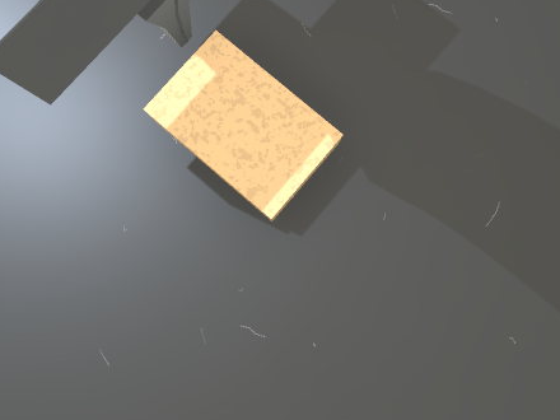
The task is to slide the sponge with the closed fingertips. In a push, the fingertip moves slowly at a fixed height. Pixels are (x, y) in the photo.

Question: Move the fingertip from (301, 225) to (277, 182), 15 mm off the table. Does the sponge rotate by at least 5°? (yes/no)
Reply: no

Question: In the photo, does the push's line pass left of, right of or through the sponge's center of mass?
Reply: Through it

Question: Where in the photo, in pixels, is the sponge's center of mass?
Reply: (244, 127)

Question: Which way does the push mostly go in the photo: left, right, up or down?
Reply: up
